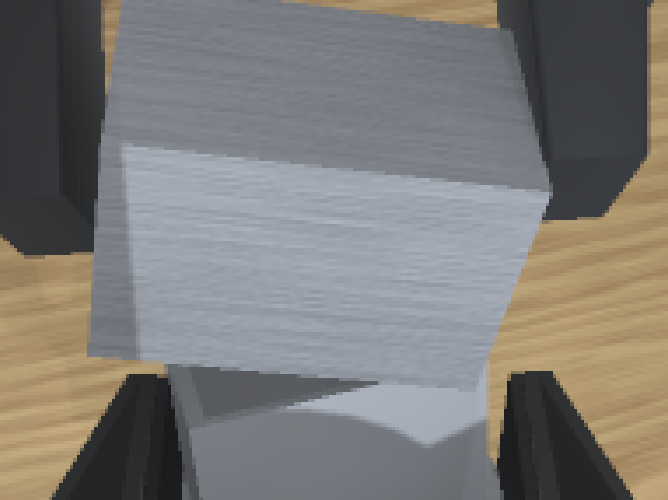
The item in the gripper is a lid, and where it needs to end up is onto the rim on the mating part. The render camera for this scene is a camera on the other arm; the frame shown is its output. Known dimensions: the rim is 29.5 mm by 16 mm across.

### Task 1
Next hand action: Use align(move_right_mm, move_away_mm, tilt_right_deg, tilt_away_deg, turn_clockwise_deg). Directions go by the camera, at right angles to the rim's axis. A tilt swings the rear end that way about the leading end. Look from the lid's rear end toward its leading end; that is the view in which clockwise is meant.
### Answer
align(2.8, 0.6, -13, 10, -14)
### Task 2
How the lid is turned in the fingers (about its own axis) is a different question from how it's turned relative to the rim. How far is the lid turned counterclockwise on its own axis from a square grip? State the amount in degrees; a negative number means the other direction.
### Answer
-1.1
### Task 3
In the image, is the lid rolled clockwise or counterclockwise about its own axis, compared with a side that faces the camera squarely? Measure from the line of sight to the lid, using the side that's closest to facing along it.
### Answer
Counterclockwise
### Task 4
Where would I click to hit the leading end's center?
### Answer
(284, 288)
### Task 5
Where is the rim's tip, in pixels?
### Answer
(318, 342)
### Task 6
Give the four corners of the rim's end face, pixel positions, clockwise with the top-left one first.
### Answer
(158, 327), (431, 265), (488, 357), (188, 430)
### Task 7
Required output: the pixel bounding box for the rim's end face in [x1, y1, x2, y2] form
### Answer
[158, 265, 488, 430]
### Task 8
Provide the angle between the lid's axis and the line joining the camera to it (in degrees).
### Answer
44.2°
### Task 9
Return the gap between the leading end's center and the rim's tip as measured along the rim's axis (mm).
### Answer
7 mm
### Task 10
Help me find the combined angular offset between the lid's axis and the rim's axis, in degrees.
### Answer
16.2°
